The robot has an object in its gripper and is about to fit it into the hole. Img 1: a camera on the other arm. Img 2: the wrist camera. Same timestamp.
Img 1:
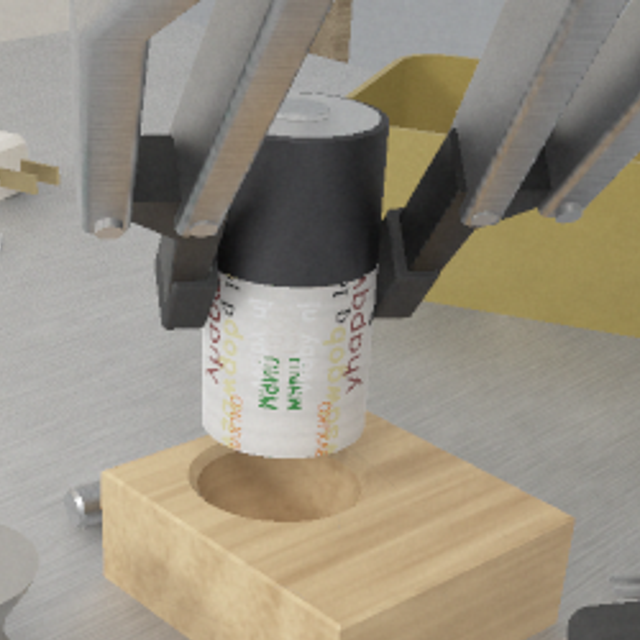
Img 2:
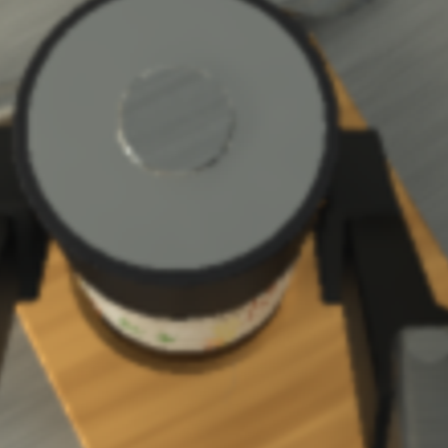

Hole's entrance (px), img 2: (186, 257)
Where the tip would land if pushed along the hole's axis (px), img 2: (187, 257)

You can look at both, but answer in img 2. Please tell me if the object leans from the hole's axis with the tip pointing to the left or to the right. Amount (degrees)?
0°
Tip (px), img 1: (283, 422)
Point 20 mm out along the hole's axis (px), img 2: (183, 232)
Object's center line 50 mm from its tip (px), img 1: (294, 175)

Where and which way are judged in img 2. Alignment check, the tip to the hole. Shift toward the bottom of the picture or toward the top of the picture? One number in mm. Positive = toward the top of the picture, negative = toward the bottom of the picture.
0.0

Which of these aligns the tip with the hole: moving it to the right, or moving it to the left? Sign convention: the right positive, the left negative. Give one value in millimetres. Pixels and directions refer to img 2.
-0.2
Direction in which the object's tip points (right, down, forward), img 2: [0.04, 0.45, 0.89]
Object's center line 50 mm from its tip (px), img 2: (178, 152)
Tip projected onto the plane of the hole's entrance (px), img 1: (280, 475)
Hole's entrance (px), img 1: (279, 475)
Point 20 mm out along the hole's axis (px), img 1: (283, 387)
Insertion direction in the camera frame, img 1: [-0.04, 0.83, 0.56]
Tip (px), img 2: (186, 242)
